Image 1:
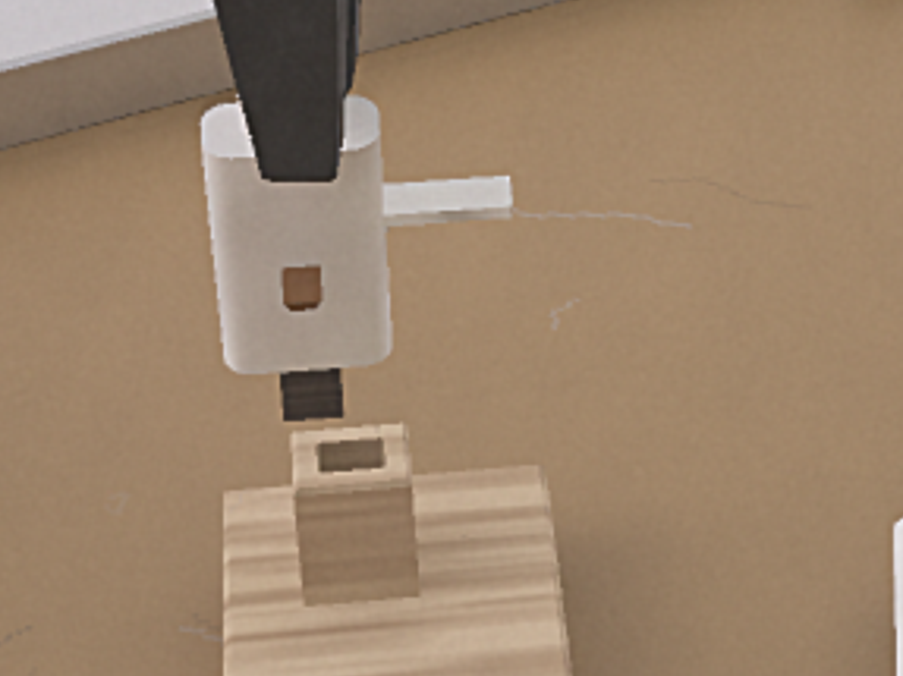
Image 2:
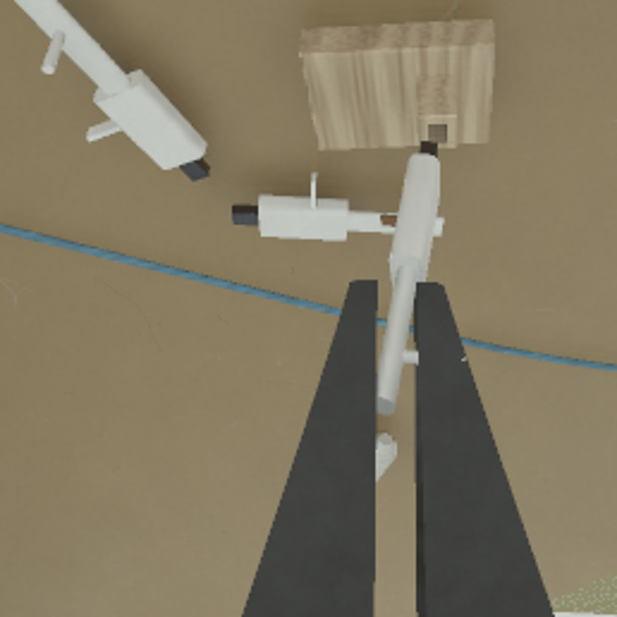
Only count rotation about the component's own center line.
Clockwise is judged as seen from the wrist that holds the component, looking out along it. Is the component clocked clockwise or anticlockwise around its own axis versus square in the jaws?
Anticlockwise
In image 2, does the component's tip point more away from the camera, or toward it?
Away
